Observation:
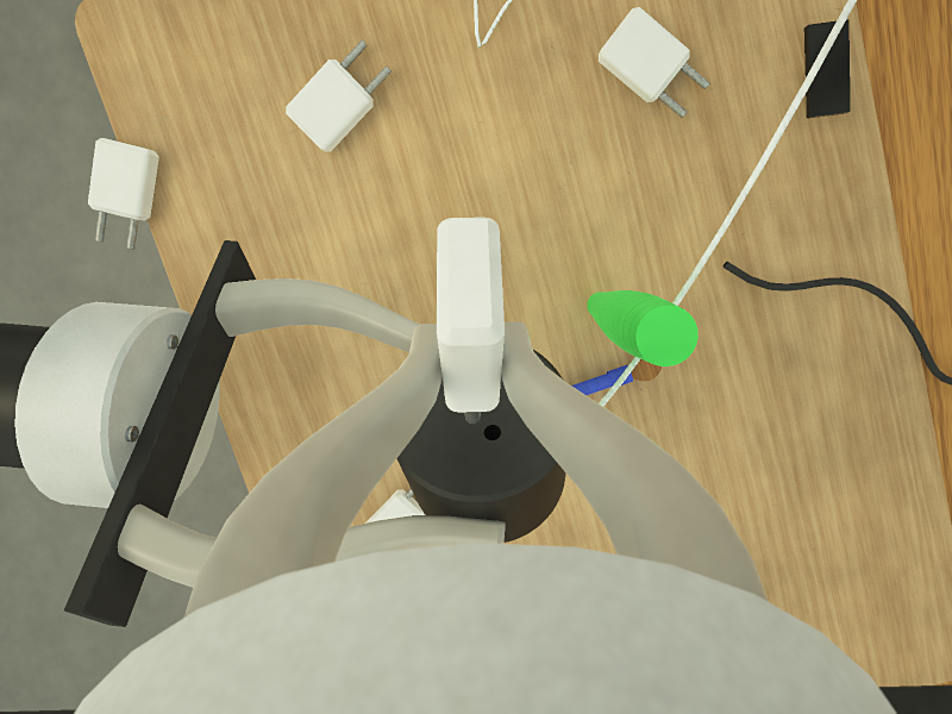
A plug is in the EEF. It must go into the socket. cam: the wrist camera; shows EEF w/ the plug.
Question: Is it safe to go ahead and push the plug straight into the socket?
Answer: No. Tilt the plug's tail end 4° to the left and 6° further from the camera, pivoting on its tip. Shift the plug 5.2 mm to the right. Then slide it straight in.
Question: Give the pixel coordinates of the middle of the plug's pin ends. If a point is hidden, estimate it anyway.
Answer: [472, 386]
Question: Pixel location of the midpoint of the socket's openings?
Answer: [492, 404]
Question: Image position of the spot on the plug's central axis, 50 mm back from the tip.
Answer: [469, 294]
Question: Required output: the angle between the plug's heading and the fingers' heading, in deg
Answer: 51°
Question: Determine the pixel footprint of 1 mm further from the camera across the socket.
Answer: 2.9
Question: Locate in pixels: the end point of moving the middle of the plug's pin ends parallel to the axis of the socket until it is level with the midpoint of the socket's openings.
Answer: [475, 405]
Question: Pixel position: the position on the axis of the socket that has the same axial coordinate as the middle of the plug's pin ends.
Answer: [489, 385]
